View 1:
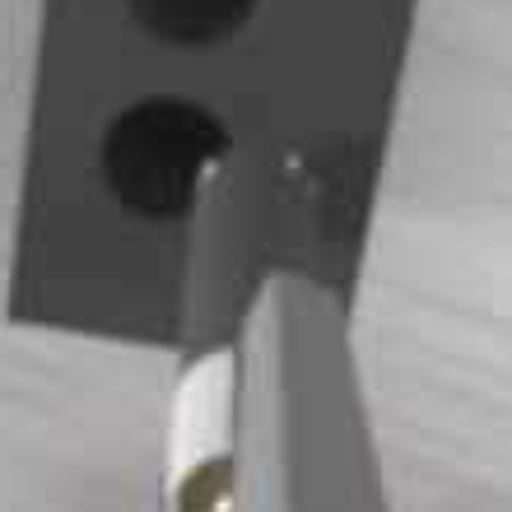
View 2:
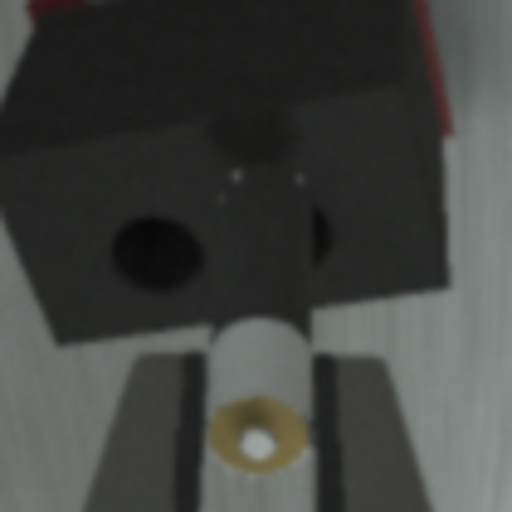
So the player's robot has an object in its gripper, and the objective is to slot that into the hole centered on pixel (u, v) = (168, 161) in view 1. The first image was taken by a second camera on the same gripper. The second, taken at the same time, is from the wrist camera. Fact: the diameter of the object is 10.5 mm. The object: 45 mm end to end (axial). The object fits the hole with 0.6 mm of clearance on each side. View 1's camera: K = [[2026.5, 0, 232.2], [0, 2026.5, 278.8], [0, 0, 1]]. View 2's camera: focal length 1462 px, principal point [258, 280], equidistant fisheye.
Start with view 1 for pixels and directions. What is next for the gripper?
Tilt the object's rear end 2.9° to the left and 3.9° nearer to the camera, pivoting on its tip. Shift the object 8.1 mm to the left. Then guide it straight in.
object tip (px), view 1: [255, 197]
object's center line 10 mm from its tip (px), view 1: [253, 256]
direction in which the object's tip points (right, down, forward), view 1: [0.03, -0.52, 0.86]
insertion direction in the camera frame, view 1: [0.07, -0.45, 0.89]
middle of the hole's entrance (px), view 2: [282, 235]
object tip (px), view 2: [266, 199]
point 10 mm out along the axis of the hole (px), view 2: [277, 283]
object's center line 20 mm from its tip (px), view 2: [263, 293]
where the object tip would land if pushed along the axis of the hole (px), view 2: [269, 182]
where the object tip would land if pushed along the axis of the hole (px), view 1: [258, 180]
